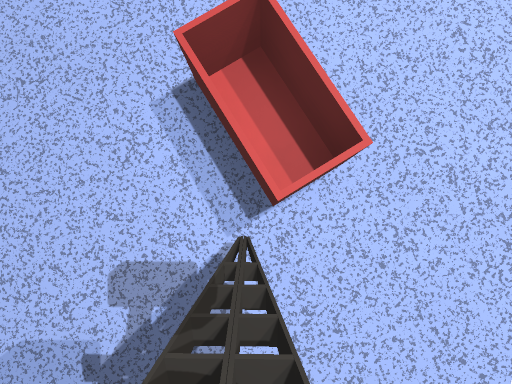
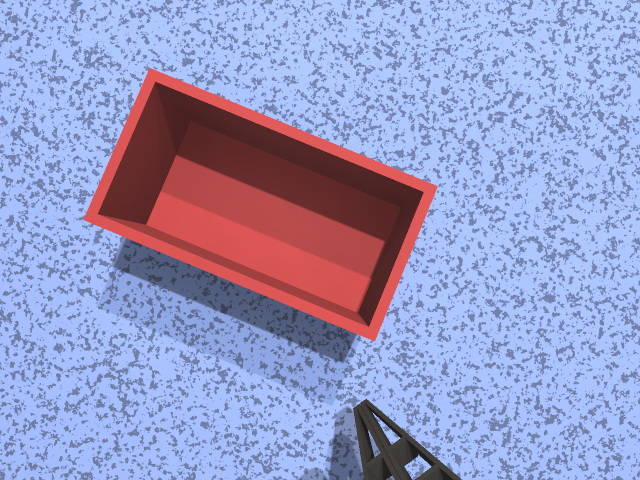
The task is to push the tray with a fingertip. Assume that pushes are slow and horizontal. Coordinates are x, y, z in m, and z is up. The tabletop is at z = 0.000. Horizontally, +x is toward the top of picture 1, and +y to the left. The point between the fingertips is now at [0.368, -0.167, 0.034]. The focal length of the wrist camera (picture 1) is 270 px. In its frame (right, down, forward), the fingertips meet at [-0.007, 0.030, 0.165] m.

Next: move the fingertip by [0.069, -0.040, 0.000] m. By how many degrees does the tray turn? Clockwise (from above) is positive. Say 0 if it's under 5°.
-34

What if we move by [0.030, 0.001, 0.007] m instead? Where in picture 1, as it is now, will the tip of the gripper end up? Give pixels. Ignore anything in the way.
[242, 191]
